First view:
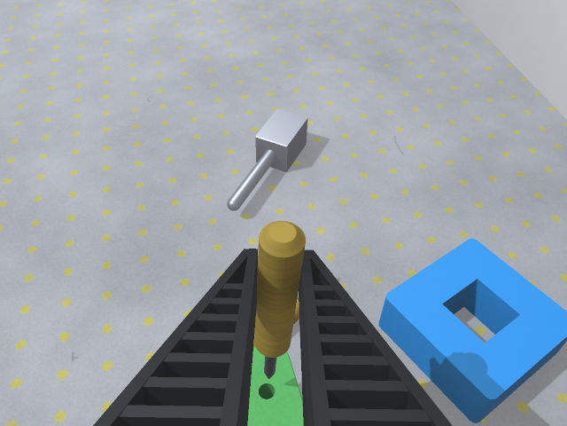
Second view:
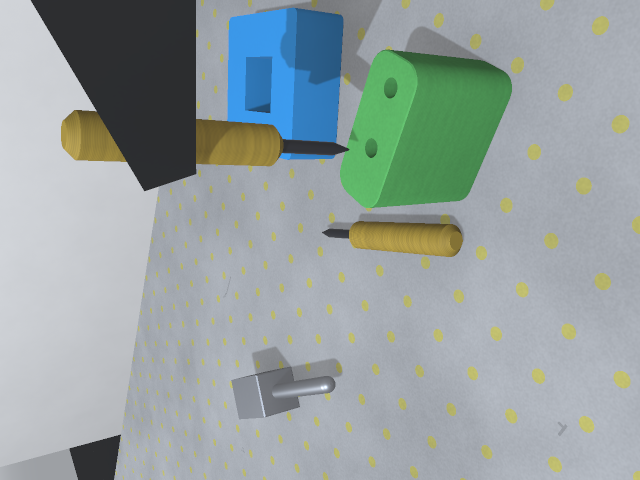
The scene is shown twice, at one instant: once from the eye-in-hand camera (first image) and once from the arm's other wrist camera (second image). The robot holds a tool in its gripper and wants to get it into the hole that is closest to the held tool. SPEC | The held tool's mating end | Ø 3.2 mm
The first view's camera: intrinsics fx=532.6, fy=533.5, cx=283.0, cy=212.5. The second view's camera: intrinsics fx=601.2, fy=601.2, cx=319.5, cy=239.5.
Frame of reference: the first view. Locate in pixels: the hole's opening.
(266, 391)
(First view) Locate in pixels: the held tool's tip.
(268, 378)
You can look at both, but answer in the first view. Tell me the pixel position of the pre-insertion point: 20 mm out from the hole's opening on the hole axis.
(266, 357)
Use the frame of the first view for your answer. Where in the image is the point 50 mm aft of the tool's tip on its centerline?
(278, 275)
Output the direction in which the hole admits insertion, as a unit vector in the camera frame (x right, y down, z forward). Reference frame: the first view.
[-0.02, 0.69, 0.73]
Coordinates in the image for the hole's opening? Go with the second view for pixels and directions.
(371, 148)
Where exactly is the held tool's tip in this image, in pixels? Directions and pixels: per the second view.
(348, 149)
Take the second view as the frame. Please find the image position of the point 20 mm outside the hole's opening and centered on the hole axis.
(302, 148)
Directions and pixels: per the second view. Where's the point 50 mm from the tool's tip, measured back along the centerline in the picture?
(143, 138)
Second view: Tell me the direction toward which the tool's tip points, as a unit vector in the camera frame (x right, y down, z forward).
[0.83, -0.04, 0.56]
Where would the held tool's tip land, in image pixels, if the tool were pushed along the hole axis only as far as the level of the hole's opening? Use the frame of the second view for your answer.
(368, 149)
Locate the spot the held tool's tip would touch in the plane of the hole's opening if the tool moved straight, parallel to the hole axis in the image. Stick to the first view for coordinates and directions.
(268, 387)
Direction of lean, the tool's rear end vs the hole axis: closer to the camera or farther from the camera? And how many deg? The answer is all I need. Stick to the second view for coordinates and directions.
Farther, 1 degree
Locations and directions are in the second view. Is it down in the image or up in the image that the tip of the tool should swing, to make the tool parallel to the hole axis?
Up
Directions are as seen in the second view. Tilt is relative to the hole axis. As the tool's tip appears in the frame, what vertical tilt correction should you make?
Tip tilted up
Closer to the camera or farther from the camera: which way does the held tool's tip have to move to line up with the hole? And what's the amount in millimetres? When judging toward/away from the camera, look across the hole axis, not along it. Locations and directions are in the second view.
Closer, 1.1 mm
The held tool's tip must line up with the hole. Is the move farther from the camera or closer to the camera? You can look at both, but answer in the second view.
Closer
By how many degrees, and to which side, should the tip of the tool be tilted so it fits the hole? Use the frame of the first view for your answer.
2° to the right
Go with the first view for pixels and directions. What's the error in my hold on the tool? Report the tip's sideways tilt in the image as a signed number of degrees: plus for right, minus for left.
-2°
